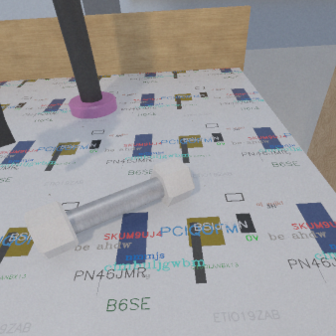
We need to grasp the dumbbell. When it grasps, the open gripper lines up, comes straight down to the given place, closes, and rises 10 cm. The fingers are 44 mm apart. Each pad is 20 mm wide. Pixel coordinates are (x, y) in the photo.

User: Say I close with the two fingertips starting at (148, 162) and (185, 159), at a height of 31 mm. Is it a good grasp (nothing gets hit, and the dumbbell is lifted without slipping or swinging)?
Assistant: No.
